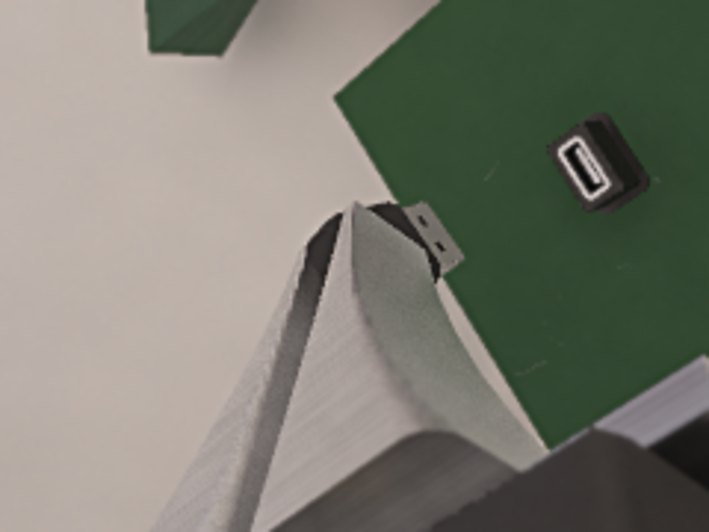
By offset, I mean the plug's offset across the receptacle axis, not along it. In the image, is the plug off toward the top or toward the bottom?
Bottom

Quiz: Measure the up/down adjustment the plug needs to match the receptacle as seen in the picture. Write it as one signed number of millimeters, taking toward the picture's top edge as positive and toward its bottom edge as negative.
+5.7 mm

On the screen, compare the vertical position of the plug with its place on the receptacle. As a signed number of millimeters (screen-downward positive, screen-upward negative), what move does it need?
-5.7 mm
